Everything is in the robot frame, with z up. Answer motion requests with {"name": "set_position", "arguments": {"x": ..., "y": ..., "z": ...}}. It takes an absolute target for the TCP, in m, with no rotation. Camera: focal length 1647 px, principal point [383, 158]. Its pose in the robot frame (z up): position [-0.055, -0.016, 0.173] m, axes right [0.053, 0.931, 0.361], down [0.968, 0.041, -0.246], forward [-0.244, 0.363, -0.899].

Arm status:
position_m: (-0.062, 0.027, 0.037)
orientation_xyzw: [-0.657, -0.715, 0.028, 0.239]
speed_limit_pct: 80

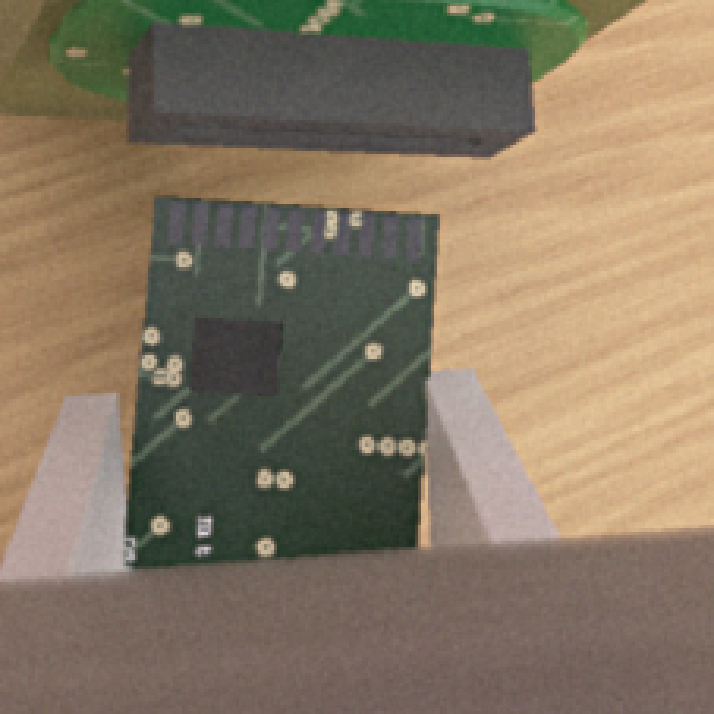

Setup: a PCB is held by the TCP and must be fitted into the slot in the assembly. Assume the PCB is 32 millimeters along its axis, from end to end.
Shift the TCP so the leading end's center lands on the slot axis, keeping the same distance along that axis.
{"name": "set_position", "arguments": {"x": -0.062, "y": 0.027, "z": 0.047}}

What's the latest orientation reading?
[-0.657, -0.715, 0.028, 0.239]

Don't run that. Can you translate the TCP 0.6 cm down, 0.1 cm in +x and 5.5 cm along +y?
{"name": "set_position", "arguments": {"x": -0.061, "y": 0.082, "z": 0.031}}
